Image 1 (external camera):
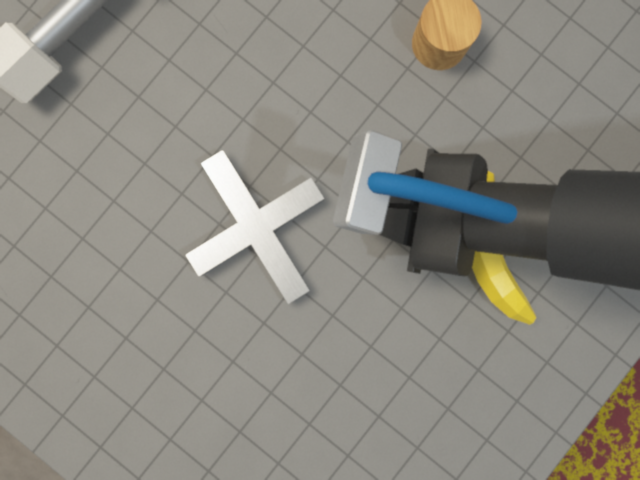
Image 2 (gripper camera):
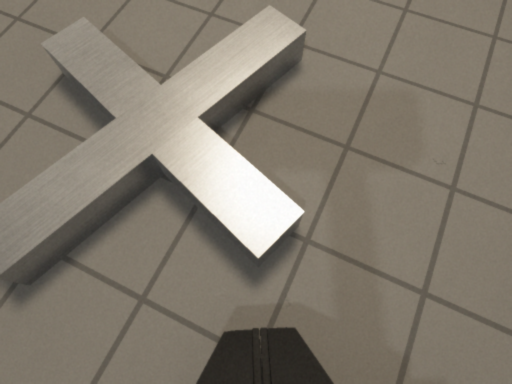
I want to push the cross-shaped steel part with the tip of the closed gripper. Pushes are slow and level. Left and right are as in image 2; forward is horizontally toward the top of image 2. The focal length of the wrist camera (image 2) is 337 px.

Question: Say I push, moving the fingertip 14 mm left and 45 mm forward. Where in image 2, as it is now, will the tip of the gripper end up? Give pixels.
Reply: (220, 197)

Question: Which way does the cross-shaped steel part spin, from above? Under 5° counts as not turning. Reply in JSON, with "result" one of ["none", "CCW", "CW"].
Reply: {"result": "CCW"}

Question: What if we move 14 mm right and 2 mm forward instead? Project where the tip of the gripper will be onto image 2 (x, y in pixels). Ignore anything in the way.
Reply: (305, 328)
